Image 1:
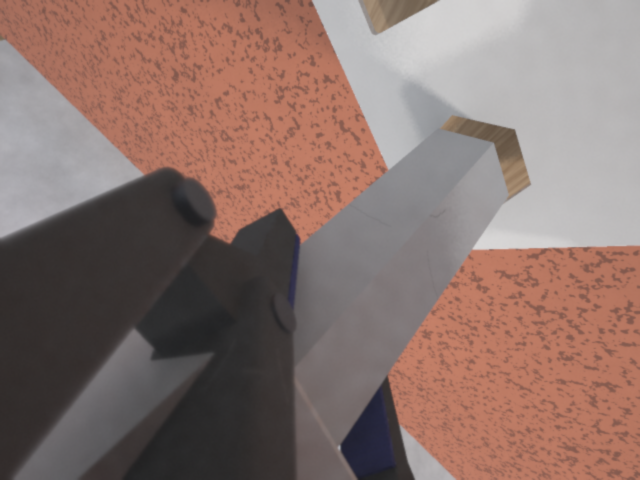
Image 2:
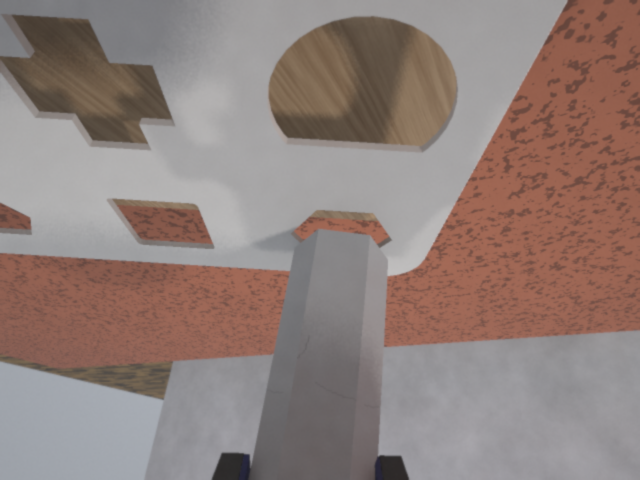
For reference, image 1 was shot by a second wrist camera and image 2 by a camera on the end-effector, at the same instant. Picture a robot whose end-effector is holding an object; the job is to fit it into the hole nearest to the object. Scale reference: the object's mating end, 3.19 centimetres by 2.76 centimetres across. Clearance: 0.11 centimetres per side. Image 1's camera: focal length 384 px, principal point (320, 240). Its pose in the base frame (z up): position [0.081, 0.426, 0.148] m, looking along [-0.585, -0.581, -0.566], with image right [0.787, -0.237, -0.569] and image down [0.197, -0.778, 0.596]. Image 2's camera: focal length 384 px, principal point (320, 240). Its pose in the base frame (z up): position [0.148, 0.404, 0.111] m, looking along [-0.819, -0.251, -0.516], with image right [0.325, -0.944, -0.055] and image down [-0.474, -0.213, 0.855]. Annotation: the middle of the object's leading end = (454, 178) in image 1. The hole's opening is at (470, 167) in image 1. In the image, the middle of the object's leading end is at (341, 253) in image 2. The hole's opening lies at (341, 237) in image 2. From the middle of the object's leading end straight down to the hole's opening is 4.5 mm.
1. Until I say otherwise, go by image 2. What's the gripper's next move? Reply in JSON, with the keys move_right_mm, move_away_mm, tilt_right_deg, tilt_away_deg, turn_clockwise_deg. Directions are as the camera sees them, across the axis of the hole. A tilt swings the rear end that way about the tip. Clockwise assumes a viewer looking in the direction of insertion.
{"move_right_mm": -0.1, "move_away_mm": -3.5, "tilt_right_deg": 5, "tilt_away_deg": 0, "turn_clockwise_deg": 0}
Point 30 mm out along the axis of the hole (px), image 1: (430, 224)
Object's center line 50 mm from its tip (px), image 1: (366, 274)
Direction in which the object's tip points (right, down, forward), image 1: [0.60, -0.53, 0.60]
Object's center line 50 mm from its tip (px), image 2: (321, 413)
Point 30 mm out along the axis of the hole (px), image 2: (338, 323)
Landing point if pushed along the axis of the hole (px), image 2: (341, 242)
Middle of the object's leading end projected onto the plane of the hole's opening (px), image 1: (460, 170)
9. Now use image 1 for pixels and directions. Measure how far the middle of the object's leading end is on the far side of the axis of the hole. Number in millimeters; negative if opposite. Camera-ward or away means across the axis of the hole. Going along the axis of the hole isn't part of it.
2.9
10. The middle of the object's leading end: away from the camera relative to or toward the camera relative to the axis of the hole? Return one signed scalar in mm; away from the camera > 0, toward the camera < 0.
2.9
